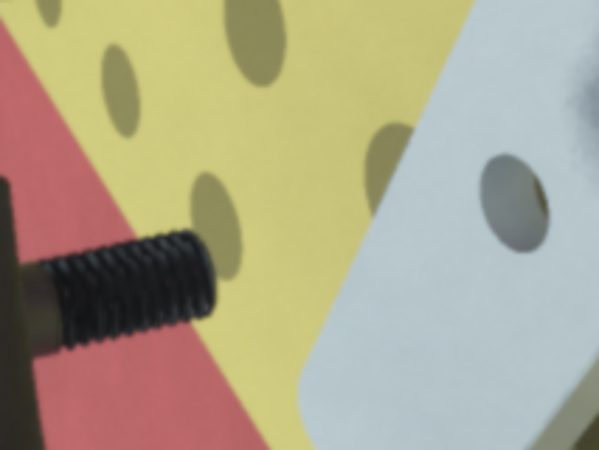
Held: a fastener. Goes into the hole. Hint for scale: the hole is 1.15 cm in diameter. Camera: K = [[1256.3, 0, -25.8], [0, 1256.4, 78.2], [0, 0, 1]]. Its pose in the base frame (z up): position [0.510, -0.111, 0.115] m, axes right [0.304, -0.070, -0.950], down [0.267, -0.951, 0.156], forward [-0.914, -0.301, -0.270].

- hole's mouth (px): x=513, y=203
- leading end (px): x=197, y=272
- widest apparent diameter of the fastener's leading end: 93 px
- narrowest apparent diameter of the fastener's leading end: 37 px
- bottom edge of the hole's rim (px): x=527, y=253
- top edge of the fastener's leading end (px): x=186, y=227
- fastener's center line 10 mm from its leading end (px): x=109, y=292
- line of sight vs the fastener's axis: 66 degrees
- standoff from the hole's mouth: 40.1 mm
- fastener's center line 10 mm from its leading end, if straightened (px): x=109, y=291
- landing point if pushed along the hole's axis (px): x=516, y=202
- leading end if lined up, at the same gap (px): x=195, y=273
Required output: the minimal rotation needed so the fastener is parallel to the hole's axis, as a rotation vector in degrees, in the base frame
[0, 0, 0]
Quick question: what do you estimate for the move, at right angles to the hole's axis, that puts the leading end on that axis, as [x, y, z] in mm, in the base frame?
[-0.6, -0.3, 0.0]
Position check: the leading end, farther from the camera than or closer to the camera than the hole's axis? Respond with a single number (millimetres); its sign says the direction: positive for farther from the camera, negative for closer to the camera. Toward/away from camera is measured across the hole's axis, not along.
-0.7
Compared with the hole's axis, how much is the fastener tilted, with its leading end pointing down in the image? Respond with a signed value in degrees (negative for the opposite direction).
0
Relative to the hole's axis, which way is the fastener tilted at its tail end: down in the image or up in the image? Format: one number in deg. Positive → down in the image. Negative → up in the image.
0
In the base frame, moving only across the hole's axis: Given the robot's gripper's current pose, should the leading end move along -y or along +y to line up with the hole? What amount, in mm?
0.3 mm -y
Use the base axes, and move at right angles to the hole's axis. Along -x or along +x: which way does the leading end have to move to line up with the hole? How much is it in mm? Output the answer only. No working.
0.6 mm -x
